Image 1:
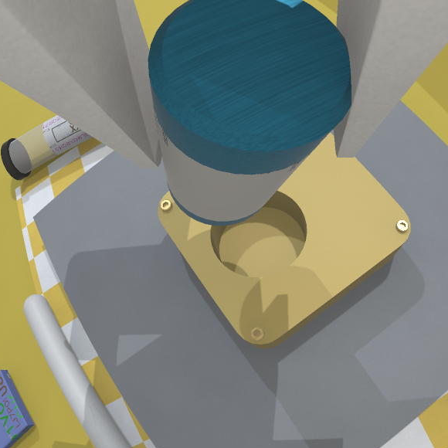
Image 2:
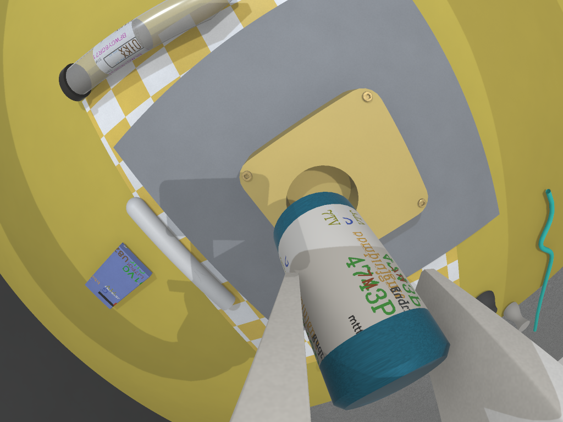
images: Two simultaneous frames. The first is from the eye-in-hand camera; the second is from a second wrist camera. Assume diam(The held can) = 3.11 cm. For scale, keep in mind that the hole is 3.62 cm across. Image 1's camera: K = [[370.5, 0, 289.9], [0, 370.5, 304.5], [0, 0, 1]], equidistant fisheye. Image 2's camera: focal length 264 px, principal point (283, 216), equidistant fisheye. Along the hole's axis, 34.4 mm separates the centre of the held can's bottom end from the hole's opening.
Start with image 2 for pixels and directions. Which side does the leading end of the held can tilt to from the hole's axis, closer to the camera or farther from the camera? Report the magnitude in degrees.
closer, 17°
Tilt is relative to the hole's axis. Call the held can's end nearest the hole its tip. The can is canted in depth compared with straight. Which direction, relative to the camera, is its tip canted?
Toward the camera
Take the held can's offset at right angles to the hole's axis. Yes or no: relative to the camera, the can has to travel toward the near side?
No
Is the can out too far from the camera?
No
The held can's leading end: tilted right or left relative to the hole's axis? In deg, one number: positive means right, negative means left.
-11
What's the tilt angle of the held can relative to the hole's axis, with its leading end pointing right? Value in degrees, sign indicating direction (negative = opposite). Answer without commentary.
-11
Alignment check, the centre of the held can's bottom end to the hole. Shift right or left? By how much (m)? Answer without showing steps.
right, 0.006 m
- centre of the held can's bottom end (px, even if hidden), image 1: (220, 175)
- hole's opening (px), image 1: (258, 230)
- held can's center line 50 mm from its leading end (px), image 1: (246, 87)
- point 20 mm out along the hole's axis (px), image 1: (252, 207)
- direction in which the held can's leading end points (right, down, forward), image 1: [-0.26, -0.04, 0.96]
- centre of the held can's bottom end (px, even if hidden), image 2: (313, 225)
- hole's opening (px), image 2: (322, 201)
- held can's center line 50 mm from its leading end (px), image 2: (378, 348)
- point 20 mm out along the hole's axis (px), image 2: (328, 218)
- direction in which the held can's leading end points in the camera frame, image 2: [-0.26, -0.60, 0.76]
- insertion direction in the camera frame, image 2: [0.01, -0.42, 0.91]
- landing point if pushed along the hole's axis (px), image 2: (307, 193)
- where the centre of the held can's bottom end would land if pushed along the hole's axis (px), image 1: (237, 221)
